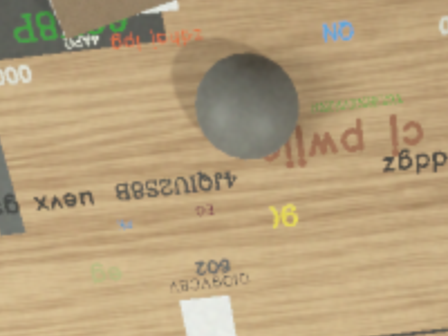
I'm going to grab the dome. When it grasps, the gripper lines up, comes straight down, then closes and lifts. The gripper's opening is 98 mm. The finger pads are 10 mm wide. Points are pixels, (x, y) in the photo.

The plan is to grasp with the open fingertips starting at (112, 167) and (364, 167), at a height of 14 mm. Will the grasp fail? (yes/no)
yes
